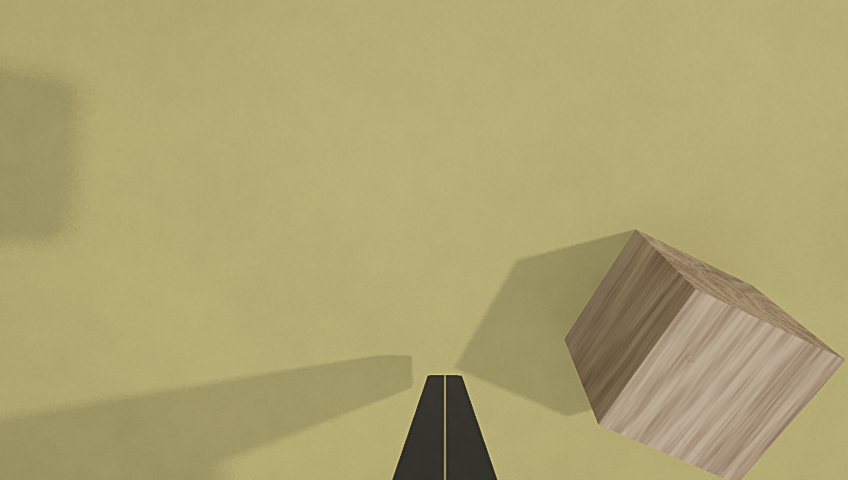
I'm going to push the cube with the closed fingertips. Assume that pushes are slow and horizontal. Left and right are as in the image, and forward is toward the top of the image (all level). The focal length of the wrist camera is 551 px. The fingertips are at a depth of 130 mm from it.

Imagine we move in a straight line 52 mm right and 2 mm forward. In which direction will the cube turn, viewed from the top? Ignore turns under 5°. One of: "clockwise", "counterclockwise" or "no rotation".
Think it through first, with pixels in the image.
The push goes from (444, 389) to (671, 385).
In the image, it goes mostly right.
The center of mass is at (683, 348). Projected to the push's height, it's at (677, 340).
The push's line passes below the center of mass.
Pushing right, below the center of mass, turns it counterclockwise.
Answer: counterclockwise

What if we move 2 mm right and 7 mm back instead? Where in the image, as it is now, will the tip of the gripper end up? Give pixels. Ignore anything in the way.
(452, 412)
